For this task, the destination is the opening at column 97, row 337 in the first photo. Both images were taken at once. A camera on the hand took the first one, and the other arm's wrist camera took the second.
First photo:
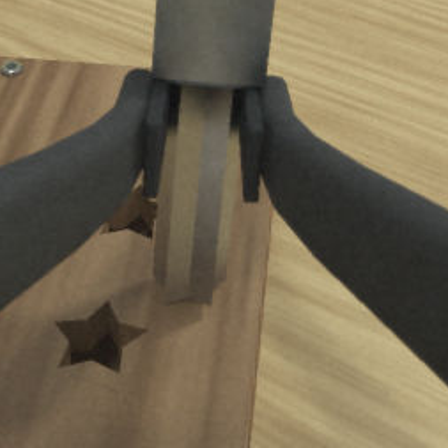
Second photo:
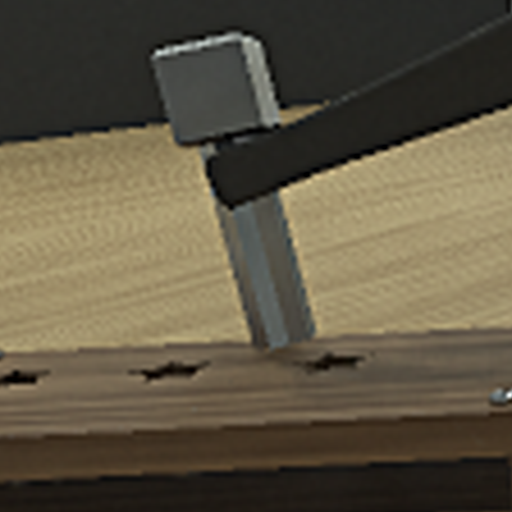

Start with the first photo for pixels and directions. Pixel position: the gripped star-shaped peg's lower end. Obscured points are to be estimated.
[188, 284]
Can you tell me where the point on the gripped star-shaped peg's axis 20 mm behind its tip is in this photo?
[198, 173]
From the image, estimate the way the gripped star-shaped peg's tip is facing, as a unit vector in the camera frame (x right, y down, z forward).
[-0.09, 0.93, 0.37]
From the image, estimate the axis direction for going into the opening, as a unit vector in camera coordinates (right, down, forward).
[-0.02, 0.86, 0.51]
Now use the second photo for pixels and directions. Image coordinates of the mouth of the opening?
[331, 363]
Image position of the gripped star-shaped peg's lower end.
[287, 342]
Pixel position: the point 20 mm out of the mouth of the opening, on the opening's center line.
[317, 250]
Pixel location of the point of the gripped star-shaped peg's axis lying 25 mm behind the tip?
[250, 209]
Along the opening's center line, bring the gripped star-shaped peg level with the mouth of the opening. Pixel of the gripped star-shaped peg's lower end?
[288, 350]
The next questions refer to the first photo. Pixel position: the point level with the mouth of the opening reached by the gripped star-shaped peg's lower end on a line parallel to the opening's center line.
[188, 291]
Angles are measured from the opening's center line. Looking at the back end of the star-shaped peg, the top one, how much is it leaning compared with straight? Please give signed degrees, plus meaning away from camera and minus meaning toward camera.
+8.5°
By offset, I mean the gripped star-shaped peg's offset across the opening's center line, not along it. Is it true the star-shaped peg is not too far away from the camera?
No
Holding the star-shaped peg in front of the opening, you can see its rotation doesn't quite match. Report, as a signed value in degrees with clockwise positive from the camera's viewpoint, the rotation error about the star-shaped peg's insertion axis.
-5.8 degrees
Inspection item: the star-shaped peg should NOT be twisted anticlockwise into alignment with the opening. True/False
True
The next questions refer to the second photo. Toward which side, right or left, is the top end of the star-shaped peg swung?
left
